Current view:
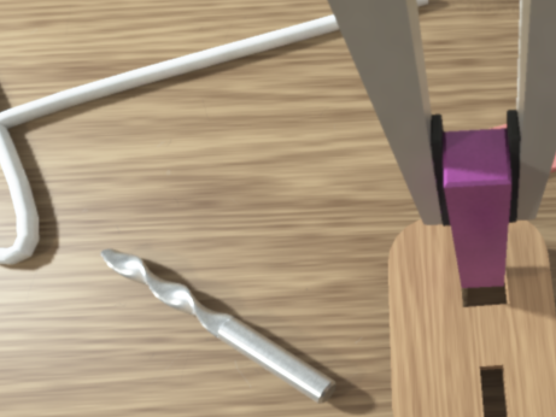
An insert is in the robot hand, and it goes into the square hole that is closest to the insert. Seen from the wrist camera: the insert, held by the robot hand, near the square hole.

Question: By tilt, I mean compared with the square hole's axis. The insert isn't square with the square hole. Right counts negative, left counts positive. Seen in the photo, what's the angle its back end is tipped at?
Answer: 2.1°

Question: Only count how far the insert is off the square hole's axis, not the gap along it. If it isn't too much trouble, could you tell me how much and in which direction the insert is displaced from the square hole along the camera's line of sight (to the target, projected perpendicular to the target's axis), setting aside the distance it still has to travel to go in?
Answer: 2.8 mm away from the camera

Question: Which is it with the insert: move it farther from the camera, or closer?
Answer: Move it closer to the camera, 2.8 mm.

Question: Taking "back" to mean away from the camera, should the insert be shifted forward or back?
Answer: forward

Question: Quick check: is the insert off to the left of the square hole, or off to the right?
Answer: It's off to the left.

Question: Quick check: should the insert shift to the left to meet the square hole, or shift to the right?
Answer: It should shift to the right.

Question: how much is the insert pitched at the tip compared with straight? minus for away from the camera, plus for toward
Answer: +1.9°

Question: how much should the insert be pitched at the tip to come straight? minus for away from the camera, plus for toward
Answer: -1.9°

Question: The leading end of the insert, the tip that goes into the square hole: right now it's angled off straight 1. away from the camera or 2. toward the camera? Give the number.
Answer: 2
